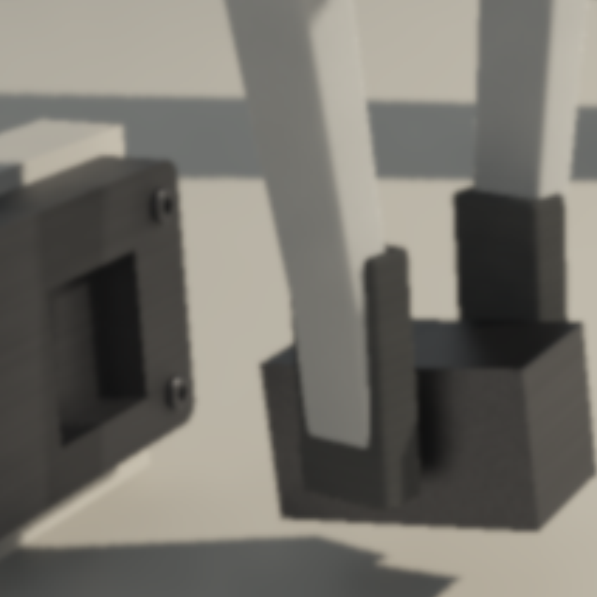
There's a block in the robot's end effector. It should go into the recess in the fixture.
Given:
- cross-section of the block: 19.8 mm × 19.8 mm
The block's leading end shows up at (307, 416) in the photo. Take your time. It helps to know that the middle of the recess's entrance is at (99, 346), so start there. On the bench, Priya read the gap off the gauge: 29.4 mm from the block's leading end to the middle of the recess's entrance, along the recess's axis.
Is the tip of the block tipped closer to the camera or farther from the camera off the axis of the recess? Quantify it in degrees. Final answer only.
1° farther

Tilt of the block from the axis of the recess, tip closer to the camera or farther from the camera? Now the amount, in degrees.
1° farther

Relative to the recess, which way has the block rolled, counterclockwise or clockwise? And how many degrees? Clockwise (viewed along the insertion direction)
0°

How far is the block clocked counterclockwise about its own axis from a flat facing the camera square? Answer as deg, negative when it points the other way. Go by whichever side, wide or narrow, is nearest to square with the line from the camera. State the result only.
+19

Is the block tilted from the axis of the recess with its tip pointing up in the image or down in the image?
Down

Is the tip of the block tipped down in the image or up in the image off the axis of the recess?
Down

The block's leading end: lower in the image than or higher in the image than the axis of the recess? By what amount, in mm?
6 mm lower

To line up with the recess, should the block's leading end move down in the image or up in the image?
Up

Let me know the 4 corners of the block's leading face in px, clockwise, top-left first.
(258, 363), (333, 317), (352, 464), (279, 519)

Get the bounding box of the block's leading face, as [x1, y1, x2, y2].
[258, 317, 352, 519]

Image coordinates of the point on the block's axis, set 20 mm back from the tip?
(454, 421)

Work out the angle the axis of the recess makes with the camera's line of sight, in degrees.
58

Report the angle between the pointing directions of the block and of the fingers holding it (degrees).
86

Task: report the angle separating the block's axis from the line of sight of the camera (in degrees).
62

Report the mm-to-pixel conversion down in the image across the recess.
7.9

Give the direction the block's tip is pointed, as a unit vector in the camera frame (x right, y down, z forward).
[-0.94, -0.03, 0.34]

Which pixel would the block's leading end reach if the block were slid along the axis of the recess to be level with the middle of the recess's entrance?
(101, 392)

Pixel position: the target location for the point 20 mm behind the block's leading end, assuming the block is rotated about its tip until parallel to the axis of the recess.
(455, 433)

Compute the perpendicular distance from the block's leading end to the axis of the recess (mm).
6
